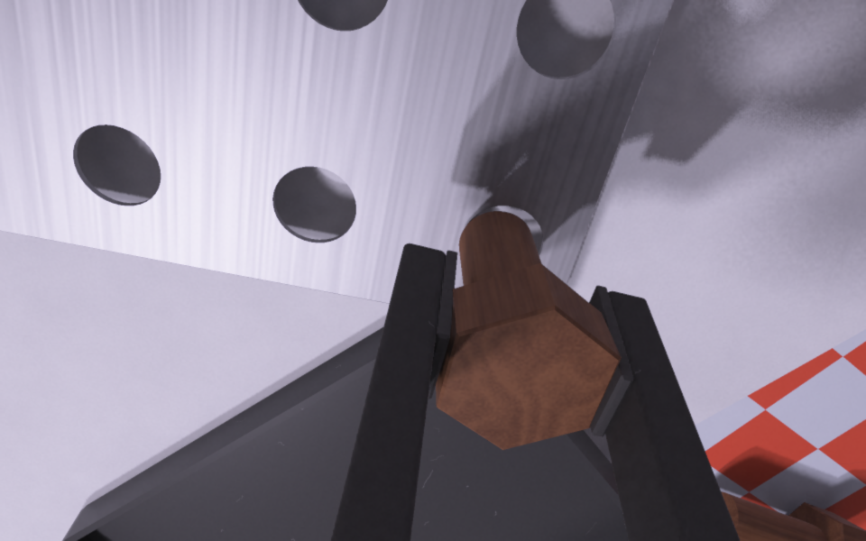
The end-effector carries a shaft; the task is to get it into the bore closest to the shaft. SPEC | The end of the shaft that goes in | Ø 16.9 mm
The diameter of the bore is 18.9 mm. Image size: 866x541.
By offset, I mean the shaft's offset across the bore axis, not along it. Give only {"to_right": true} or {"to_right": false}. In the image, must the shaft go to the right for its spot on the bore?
{"to_right": true}

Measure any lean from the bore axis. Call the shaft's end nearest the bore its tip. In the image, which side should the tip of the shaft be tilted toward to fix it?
Right

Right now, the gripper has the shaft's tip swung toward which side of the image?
Left

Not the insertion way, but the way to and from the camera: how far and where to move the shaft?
0.7 mm farther from the camera

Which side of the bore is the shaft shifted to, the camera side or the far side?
The camera side, 0.7 mm.

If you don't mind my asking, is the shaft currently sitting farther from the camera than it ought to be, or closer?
closer
